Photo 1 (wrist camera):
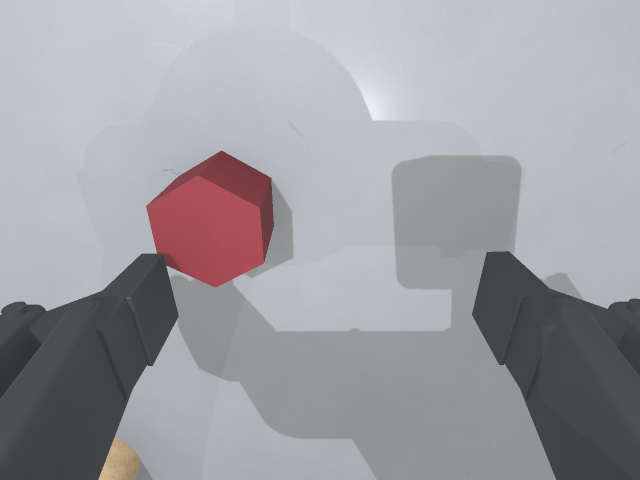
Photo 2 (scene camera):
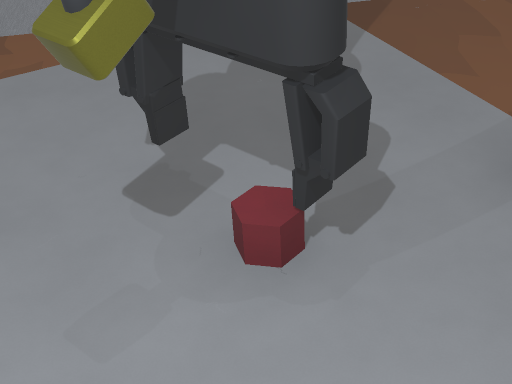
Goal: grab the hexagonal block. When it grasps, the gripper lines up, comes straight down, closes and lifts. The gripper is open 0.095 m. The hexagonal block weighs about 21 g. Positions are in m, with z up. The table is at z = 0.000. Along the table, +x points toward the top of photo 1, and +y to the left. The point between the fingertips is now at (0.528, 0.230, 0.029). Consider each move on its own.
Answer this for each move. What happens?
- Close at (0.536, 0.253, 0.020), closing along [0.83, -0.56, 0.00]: It's held firmly, and lifts cleanly.
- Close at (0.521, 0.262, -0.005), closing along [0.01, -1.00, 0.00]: A finger hits the table on the way in.
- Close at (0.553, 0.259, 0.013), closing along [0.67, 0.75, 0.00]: It's held firmly, and lifts cleanly.
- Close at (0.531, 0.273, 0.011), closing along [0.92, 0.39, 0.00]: It's held firmly, and lifts cleanly.
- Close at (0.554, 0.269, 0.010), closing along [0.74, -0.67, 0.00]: It's held firmly, and lifts cleanly.
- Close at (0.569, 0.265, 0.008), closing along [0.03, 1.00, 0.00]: It slips out as the fingers close.
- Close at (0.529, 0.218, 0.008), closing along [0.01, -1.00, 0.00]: A finger hits the hexagonal block on the way in.
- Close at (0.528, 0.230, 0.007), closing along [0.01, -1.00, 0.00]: A finger hits the hexagonal block on the way in.
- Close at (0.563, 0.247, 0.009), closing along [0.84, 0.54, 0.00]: A finger catches its edge, and pushes it aside.
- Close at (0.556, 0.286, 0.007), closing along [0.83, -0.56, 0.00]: It slips out as the fingers close.
